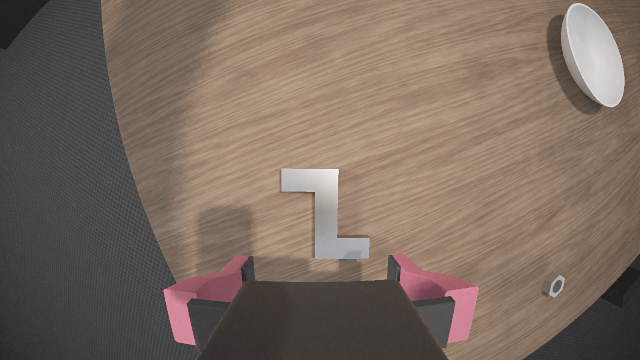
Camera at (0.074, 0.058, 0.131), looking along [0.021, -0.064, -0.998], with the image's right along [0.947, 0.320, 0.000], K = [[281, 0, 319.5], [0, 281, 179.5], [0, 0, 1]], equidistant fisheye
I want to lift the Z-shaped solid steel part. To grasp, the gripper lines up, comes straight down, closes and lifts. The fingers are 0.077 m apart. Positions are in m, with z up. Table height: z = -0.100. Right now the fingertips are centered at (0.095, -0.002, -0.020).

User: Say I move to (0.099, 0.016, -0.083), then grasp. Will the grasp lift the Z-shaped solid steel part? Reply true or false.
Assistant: false

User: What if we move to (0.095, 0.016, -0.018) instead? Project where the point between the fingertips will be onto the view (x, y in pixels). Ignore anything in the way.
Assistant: (331, 245)

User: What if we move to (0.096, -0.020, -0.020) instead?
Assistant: (314, 299)

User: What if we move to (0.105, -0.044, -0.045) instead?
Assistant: (315, 314)

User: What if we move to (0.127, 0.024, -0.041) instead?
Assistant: (381, 238)
